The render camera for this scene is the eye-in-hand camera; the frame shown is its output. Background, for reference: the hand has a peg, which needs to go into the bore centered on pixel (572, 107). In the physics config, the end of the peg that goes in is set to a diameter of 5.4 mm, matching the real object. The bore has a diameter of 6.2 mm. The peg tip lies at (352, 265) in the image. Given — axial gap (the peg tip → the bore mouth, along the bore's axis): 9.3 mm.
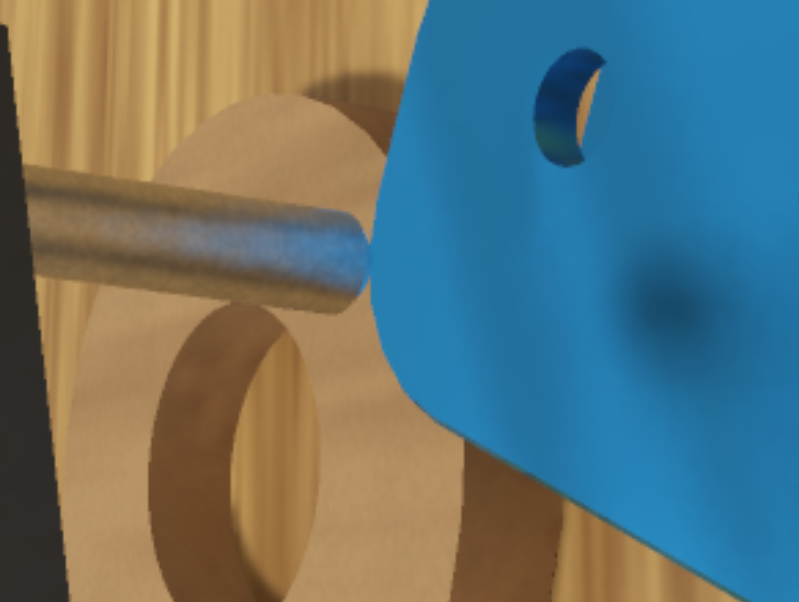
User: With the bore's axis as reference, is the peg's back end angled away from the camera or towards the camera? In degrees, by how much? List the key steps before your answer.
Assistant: If it were straight, the peg would be seen about 57° from end-on
It's seen about 57° from end-on
Its back end leans 57 - 57 = 0°
Answer: 0 deg
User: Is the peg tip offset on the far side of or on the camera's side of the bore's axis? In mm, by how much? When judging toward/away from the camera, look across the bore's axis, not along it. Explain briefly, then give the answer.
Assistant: Tip at (352, 265), bore at (572, 107)
Gap along the axis ≈ 9.3 mm
Pushed straight in, it lands at (503, 286)
Its miss has a component of 37.6 px away from the camera
Scale that way ≈ 12.33 px/mm
Offset = 37.6 / 12.33 = 3.0 mm
Answer: Far side, 3.0 mm
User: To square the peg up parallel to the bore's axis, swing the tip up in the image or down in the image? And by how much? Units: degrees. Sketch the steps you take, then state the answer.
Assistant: Tip at (352, 265)
10 mm back along its center line: (181, 241)
If it were straight, that would be at (181, 241)
The difference has a component of 0.0 px up in the image
At about 19.85 px/mm, that's 0.0 / 19.85 = 0.0 mm
Its back end leans asin(0.0 / 10) = 0° that way
Answer: 0 deg
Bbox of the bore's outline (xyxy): [533, 48, 614, 167]
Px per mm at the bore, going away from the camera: 12.8
